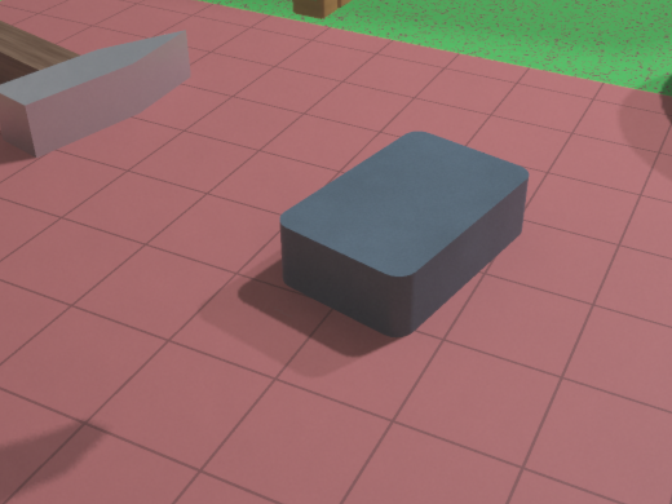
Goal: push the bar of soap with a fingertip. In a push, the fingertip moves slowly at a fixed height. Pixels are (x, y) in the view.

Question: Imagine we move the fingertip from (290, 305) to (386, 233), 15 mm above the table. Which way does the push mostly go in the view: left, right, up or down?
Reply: right

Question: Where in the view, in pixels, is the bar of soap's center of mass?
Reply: (408, 223)

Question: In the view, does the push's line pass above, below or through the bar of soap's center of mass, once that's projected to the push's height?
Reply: Through it

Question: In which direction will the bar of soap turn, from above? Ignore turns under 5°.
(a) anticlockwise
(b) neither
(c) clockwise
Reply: b
